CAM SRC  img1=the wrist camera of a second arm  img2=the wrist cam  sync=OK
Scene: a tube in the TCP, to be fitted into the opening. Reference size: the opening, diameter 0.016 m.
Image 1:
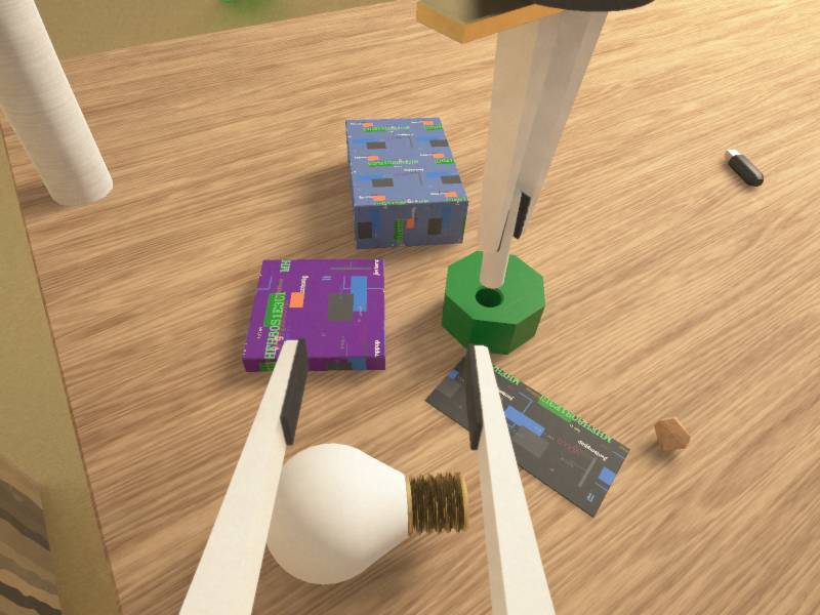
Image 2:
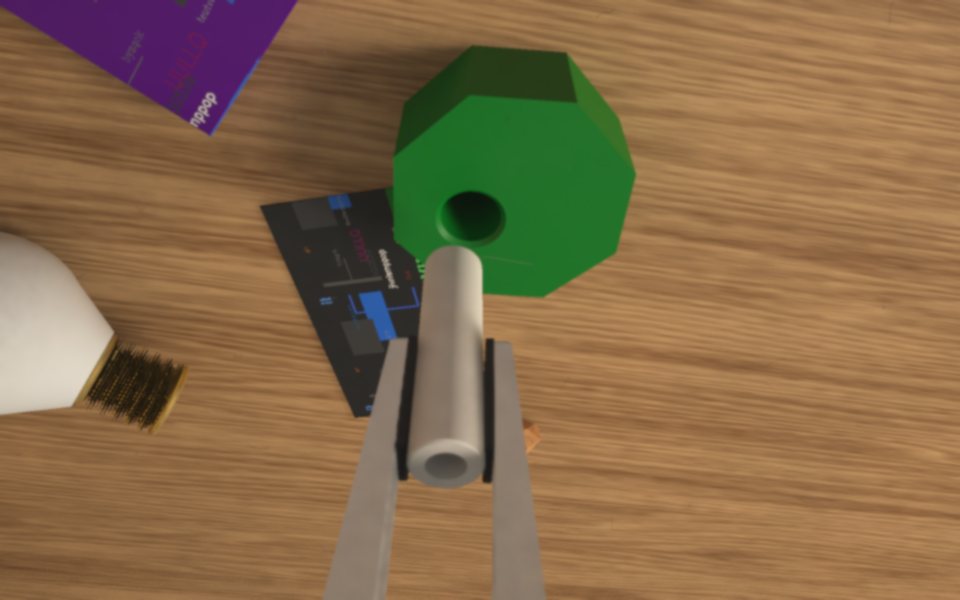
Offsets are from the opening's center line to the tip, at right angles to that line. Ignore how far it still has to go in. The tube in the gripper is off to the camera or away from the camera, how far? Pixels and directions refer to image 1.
To the camera, 4 mm.
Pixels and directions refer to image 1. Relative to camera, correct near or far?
Far
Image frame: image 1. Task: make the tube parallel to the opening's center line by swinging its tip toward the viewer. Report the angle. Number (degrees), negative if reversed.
-2.2
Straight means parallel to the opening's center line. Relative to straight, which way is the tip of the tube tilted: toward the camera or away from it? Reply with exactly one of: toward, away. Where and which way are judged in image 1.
toward
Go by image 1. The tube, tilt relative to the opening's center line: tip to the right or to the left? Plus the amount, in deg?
1.9° right
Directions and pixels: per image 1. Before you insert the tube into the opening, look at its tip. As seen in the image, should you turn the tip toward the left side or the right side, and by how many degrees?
The left side, 1.9 degrees
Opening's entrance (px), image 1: (488, 296)
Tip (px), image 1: (491, 280)
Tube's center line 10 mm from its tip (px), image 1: (493, 266)
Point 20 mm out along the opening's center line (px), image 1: (494, 272)
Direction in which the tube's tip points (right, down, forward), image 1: [-0.02, 0.70, 0.71]
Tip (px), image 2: (453, 269)
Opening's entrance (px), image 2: (470, 219)
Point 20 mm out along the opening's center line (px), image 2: (469, 268)
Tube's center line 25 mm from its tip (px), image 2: (450, 337)
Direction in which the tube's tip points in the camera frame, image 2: [-0.01, -0.62, 0.79]
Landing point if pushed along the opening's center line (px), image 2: (455, 226)
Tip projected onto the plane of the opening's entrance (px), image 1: (486, 301)
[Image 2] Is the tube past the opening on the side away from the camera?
Yes
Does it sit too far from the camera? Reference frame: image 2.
Yes.
